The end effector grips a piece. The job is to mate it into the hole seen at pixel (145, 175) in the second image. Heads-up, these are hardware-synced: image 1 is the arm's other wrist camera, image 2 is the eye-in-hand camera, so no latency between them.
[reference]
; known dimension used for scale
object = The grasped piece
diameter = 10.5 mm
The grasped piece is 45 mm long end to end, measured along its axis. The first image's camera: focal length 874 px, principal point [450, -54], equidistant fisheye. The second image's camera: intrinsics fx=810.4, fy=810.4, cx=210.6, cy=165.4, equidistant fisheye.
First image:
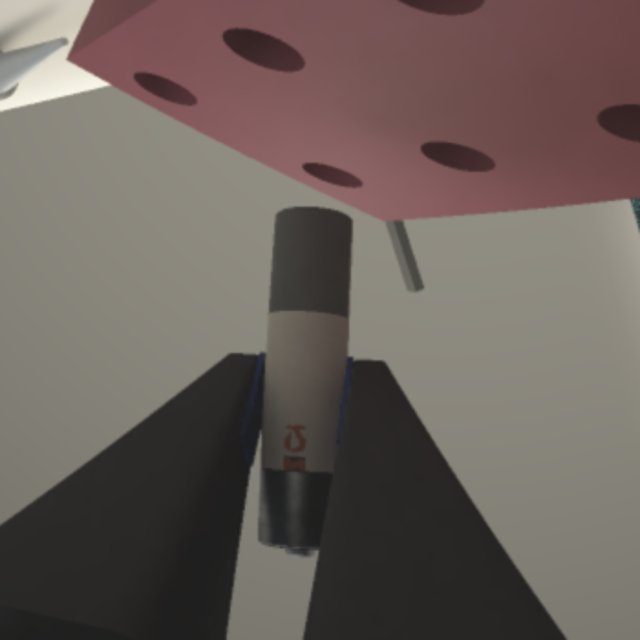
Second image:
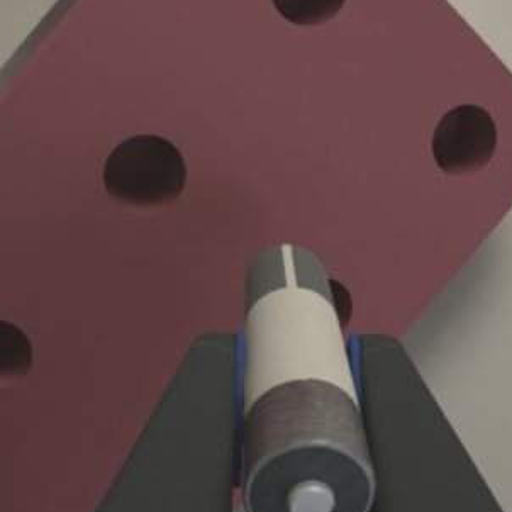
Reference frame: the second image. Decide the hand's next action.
Swing the piece's back end 14° to the right, pivoting on its leading end. Shift the piece 15.6 mm to the left and 10.6 mm toward the top of the picture. Then guide it straight in.

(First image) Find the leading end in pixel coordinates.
[314, 216]

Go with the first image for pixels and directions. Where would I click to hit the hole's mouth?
[457, 157]

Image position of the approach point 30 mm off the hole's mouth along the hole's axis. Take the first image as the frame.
[406, 351]

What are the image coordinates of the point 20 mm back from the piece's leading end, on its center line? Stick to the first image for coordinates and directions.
[306, 363]

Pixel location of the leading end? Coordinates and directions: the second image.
[286, 282]

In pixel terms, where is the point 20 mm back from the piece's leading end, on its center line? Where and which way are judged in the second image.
[294, 356]

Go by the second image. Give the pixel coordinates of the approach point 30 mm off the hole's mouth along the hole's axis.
[180, 247]

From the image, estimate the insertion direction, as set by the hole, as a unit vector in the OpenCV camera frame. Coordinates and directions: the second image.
[-0.20, -0.24, 0.95]

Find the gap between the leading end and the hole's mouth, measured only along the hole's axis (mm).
16.6 mm

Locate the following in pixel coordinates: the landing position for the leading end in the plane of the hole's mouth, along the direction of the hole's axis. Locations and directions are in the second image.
[253, 240]

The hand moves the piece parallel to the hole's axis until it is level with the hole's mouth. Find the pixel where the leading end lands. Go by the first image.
[349, 106]
